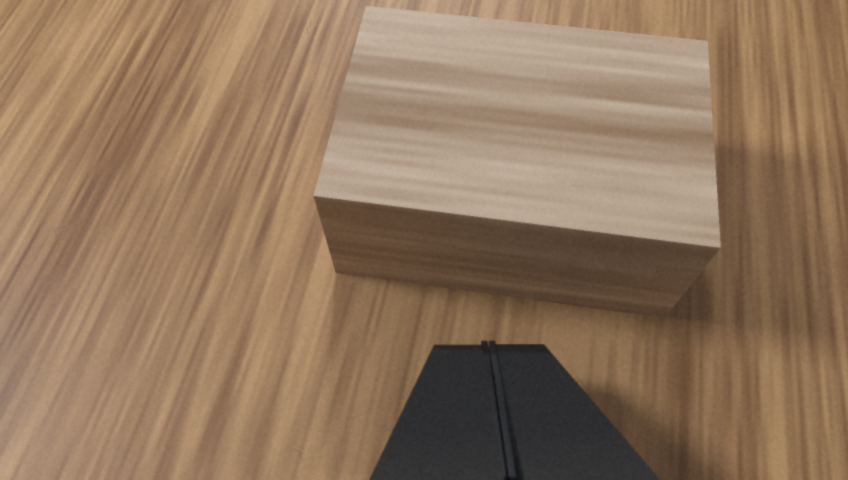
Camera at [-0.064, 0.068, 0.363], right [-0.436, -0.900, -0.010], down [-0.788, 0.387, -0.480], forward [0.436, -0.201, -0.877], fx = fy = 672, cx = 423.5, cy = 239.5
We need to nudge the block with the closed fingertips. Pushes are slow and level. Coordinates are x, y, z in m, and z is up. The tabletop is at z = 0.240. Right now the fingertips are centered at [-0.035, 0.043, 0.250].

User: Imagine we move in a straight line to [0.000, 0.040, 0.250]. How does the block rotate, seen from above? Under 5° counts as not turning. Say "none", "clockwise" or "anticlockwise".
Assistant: clockwise

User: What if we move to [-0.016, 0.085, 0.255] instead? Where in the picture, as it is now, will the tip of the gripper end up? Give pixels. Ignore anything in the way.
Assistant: [211, 362]

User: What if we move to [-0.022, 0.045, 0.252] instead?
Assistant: [446, 303]
